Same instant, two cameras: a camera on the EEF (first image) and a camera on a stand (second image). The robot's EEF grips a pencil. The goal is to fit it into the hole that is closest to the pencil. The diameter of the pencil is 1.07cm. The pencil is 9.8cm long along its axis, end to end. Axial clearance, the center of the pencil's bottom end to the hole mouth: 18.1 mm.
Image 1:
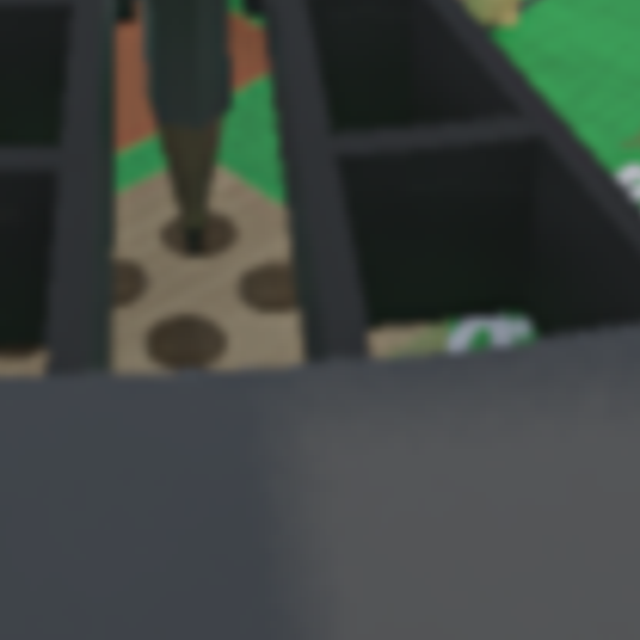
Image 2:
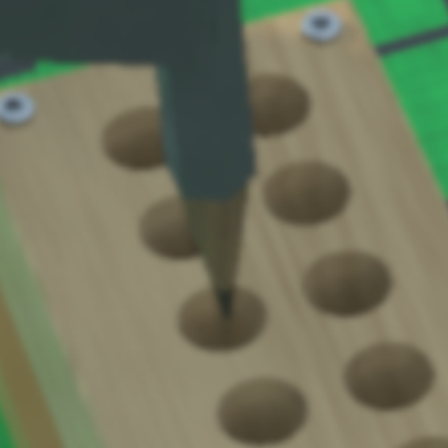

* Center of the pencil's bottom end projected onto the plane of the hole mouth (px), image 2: (237, 417)
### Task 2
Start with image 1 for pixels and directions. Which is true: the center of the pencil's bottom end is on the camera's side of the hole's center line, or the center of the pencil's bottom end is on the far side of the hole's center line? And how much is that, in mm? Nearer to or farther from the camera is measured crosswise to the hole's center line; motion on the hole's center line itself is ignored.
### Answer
2.5 mm to the camera's side
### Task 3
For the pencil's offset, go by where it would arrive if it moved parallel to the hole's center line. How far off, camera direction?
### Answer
2.5 mm too close to the camera.
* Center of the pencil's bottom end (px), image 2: (227, 315)
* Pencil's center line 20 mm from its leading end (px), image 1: (189, 134)
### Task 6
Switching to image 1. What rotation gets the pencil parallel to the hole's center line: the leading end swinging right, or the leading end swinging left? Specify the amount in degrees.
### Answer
1° right
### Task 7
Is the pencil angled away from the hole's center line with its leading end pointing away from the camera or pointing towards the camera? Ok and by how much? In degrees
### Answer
0°
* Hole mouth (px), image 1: (185, 342)
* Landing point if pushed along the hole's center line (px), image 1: (199, 354)
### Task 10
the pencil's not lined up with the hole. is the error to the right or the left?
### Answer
to the right
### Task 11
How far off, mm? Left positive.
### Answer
-1.7 mm
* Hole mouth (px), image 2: (262, 411)
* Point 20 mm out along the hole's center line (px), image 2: (251, 298)
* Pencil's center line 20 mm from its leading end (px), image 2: (214, 198)
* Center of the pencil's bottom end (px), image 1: (194, 257)
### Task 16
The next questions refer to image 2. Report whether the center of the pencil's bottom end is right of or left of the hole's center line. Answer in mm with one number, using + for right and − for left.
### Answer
-3.0
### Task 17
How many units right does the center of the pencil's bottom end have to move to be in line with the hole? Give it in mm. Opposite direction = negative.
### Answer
3.0
